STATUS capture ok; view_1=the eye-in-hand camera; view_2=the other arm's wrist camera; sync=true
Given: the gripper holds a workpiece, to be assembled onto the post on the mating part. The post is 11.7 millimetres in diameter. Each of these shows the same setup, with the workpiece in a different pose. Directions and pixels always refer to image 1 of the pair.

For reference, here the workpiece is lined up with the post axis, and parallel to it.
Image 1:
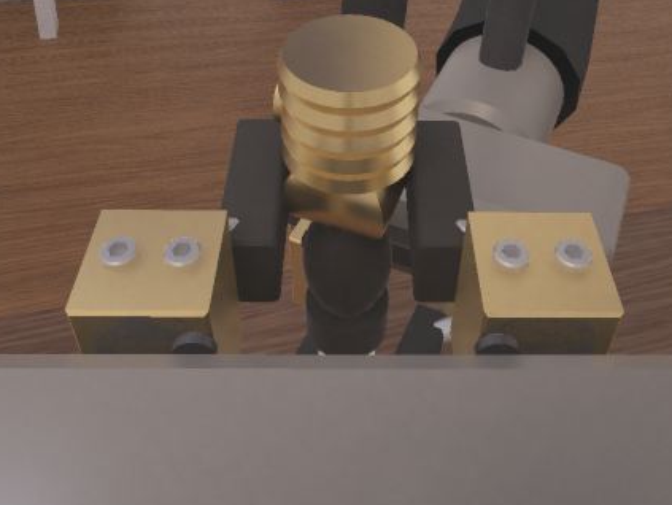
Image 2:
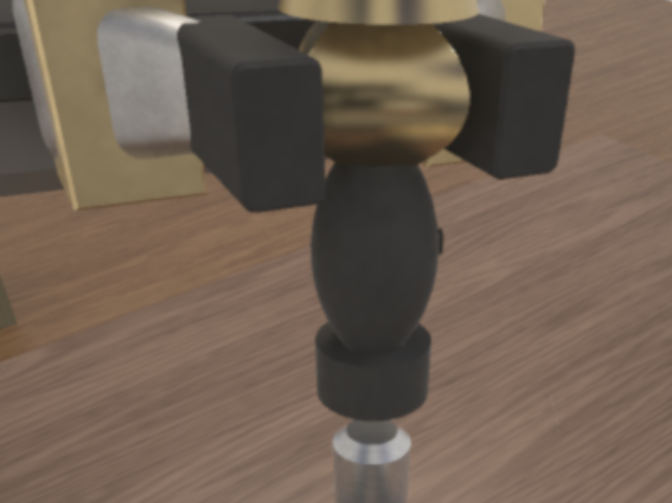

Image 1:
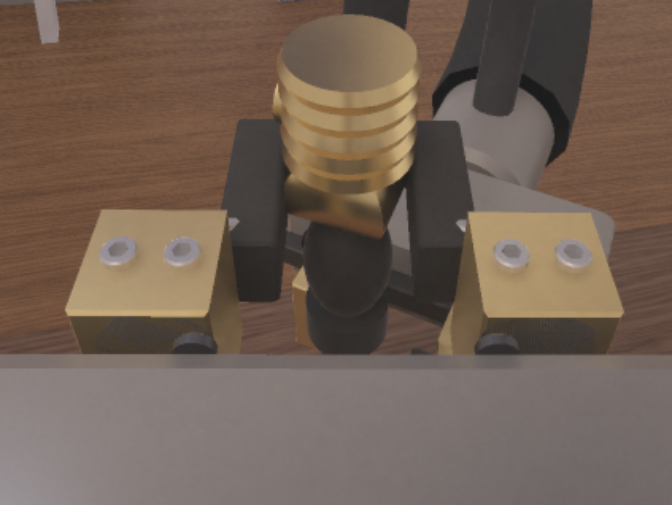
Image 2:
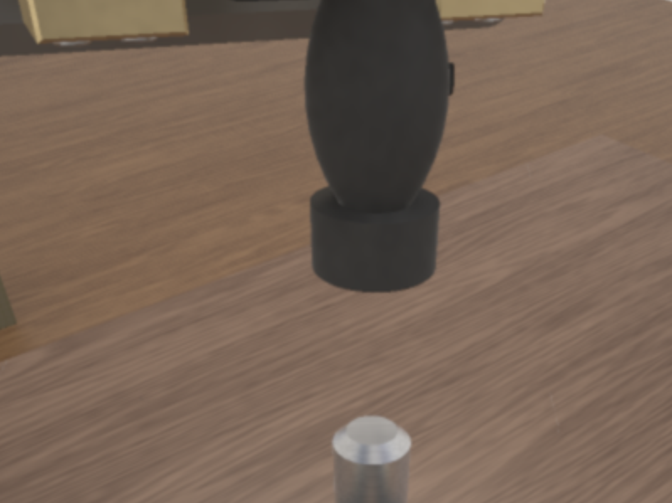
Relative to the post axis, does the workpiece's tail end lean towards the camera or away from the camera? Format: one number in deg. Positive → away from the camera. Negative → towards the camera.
0
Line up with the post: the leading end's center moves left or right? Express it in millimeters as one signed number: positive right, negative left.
0.0

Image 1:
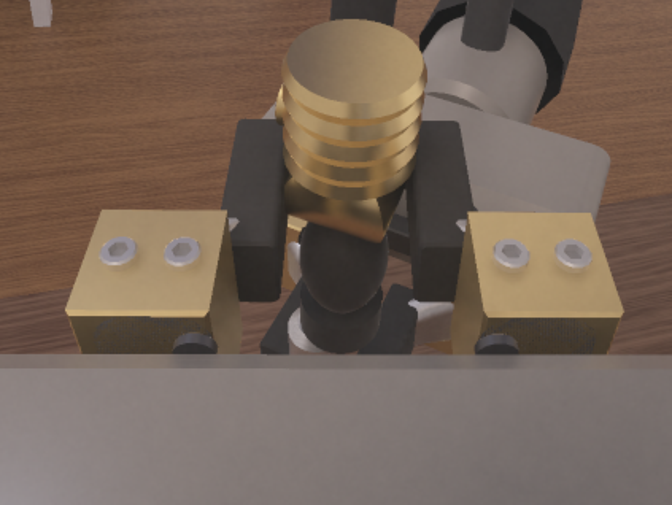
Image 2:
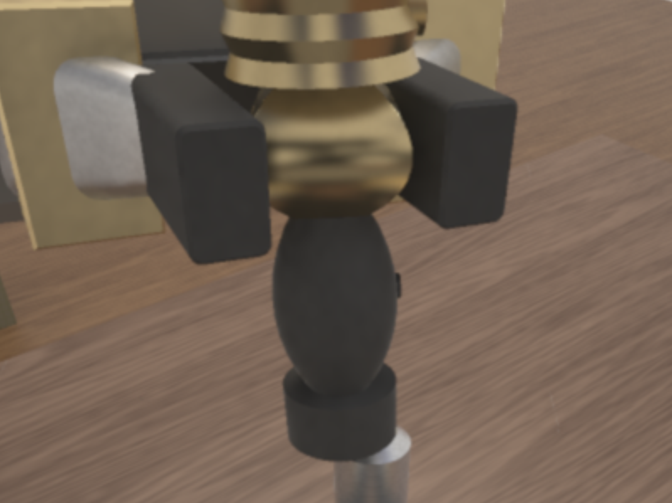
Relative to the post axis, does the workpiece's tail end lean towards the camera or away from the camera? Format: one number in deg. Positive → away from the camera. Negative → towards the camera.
-2
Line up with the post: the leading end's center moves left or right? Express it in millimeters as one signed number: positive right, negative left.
-4.7
